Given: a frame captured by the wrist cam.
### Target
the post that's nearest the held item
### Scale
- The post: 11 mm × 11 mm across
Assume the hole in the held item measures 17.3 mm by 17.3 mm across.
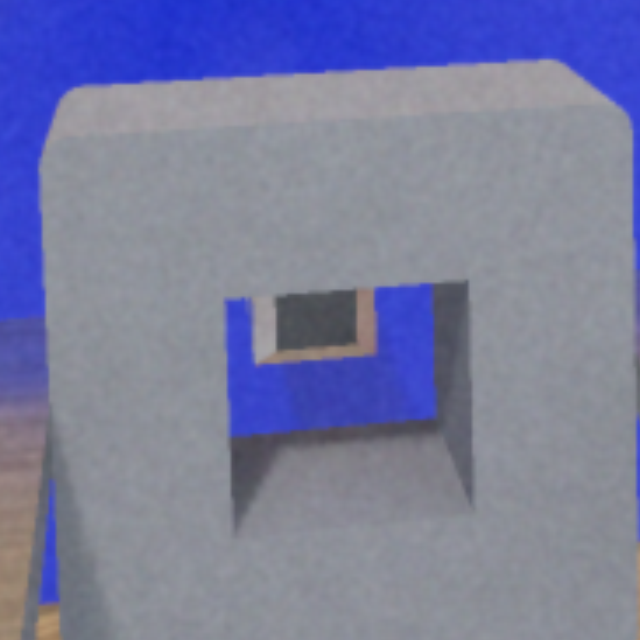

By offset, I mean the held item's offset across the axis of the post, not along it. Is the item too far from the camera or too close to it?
Too close to the camera, by 2.4 mm.
